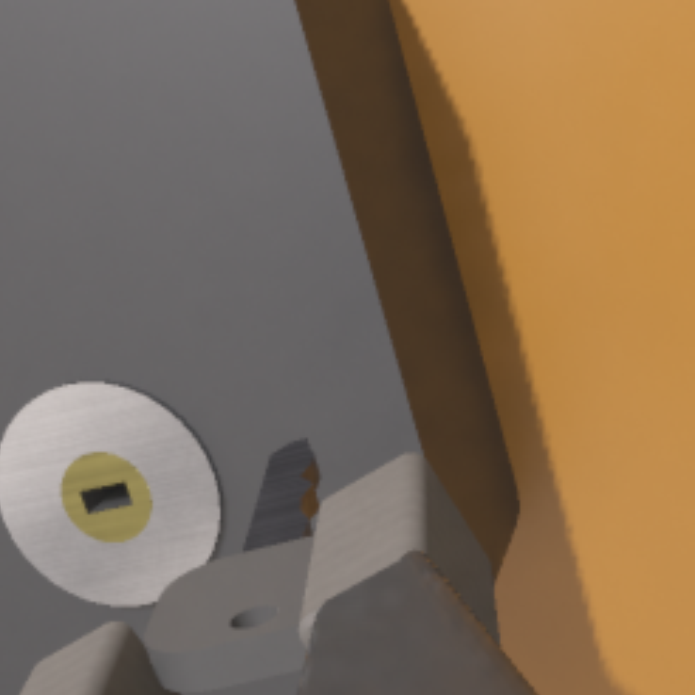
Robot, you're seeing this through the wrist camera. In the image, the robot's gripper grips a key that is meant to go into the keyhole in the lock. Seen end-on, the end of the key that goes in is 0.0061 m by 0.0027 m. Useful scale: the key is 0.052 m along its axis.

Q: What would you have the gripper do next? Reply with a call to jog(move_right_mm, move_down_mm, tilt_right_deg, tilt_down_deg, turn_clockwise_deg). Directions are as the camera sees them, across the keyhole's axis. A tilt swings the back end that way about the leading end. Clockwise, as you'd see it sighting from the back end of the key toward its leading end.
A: jog(-29.1, 12.0, -11, 0, -1)
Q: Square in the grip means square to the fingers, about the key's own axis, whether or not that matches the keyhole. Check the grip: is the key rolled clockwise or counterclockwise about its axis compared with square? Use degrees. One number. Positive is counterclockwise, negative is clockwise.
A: -16.4
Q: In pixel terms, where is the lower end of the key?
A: [302, 451]
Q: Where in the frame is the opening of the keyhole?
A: [106, 497]
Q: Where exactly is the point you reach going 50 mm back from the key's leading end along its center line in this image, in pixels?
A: [257, 649]
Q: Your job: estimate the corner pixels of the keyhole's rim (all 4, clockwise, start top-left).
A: [79, 491], [125, 481], [133, 504], [87, 514]
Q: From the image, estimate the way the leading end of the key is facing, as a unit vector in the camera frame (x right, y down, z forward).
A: [0.00, -0.39, 0.92]
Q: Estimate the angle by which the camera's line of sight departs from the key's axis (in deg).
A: 18.7°
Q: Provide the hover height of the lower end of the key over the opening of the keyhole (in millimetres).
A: 12.1 mm
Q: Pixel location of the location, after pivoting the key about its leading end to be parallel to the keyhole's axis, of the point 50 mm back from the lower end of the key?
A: [136, 646]
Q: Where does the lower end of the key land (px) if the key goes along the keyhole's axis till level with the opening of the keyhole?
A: [329, 419]
